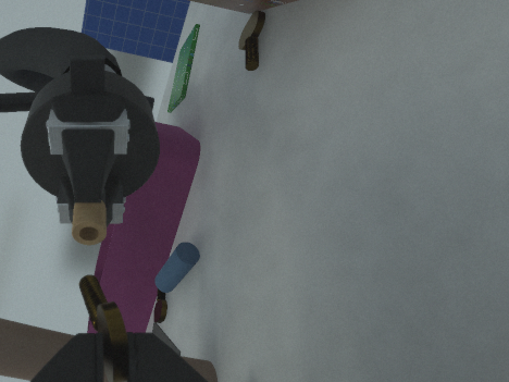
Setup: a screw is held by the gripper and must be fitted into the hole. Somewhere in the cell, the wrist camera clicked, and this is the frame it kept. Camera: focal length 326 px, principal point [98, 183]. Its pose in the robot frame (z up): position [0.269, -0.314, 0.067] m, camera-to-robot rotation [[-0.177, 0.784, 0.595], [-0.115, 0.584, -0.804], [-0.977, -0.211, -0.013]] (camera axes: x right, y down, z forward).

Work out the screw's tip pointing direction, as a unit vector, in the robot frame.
[0.33, -0.89, 0.32]

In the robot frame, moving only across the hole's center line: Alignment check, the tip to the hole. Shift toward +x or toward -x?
-x

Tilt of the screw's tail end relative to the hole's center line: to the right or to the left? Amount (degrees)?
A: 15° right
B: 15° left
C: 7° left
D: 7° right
A

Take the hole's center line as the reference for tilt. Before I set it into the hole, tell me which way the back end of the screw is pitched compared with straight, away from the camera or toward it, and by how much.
Toward the camera by 18°

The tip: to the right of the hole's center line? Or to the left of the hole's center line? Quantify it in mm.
Right, 0.2 mm

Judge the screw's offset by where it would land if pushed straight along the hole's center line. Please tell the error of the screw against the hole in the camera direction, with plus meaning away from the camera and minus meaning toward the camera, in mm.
+4.2 mm

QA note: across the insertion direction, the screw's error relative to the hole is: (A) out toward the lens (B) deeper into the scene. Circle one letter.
B

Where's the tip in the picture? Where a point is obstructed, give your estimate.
[88, 282]

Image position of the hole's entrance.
[89, 233]

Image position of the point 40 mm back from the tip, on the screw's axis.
[120, 364]

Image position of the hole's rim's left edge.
[79, 233]

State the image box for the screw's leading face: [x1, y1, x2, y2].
[78, 274, 97, 290]

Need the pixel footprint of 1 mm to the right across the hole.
2.2

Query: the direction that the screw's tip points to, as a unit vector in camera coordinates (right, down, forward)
[-0.27, -0.32, 0.91]

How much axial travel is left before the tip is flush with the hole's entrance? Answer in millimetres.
22.9 mm

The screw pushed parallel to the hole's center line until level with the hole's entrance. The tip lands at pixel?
[89, 240]

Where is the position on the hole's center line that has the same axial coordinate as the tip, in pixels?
[87, 276]
